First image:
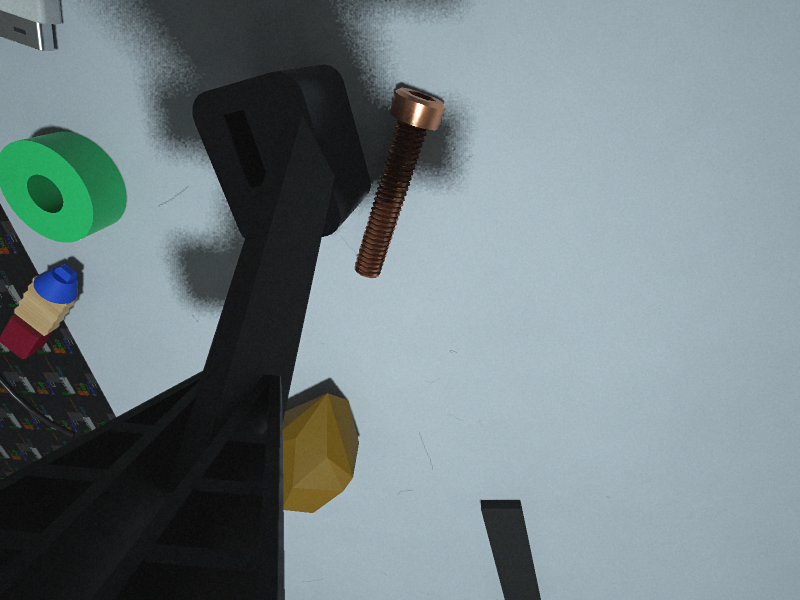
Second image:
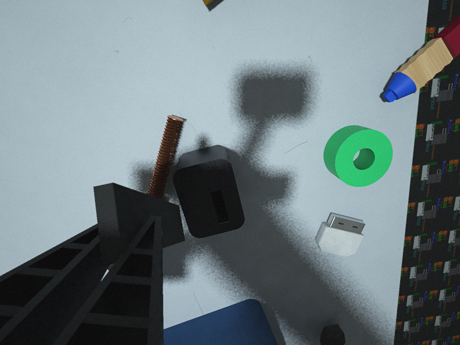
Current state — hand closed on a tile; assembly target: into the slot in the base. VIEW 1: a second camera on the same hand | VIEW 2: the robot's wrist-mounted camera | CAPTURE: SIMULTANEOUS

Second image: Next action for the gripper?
Swing the tile's tail end 7° to the right and 29° further from the camera, pivoting on its tip. Turn it 2° anticlockwise, as seen from its tail end. Move the tile 27 mm to the right and 6 mm nearer to the camera. Then push it straight in.
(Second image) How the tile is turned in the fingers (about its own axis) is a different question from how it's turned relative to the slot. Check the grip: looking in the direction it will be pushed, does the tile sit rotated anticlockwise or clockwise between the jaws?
It sits rotated anticlockwise between the jaws.
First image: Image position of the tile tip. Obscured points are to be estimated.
[310, 148]
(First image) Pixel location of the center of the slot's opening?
[246, 150]
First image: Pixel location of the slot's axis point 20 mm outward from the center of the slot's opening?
[214, 164]
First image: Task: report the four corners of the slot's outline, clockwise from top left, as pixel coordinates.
[222, 115], [242, 109], [269, 183], [250, 187]
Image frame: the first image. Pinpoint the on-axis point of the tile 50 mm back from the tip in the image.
[272, 295]
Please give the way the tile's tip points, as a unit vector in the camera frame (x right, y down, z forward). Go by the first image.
[0.08, -0.85, 0.52]
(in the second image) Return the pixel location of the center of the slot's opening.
[220, 207]
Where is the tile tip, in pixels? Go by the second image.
[177, 223]
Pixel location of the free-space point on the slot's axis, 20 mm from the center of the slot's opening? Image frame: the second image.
[221, 221]
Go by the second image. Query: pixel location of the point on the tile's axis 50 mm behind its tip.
[154, 223]
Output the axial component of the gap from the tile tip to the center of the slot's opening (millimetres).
13 mm
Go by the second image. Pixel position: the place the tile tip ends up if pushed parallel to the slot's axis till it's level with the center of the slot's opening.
[179, 214]
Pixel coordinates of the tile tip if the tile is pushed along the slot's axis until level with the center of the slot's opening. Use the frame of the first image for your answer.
[325, 140]
